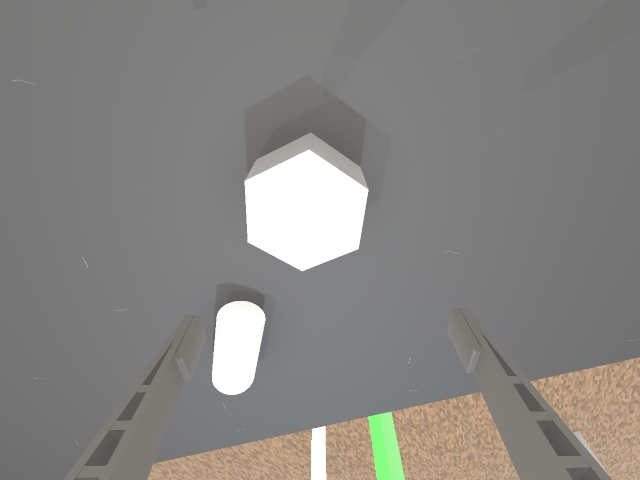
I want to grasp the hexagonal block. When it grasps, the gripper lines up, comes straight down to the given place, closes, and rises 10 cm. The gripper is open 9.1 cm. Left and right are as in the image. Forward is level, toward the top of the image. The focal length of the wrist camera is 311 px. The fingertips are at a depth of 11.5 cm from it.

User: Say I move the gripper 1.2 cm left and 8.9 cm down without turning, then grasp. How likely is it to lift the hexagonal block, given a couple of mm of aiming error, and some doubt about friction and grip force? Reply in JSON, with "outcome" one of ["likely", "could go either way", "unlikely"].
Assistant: {"outcome": "could go either way"}

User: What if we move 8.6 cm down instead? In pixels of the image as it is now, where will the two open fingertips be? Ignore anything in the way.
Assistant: [248, 218] and [398, 214]

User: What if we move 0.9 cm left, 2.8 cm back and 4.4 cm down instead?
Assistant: [223, 300] and [391, 295]

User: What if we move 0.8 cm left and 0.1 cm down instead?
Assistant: [182, 324] and [426, 317]

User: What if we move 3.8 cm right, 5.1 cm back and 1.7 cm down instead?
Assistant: [310, 370] and [491, 365]

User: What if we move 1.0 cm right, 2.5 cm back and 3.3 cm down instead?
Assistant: [254, 311] and [435, 306]

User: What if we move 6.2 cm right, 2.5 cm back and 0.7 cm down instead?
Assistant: [362, 354] and [574, 349]

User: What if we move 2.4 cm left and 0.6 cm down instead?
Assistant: [147, 313] and [381, 307]
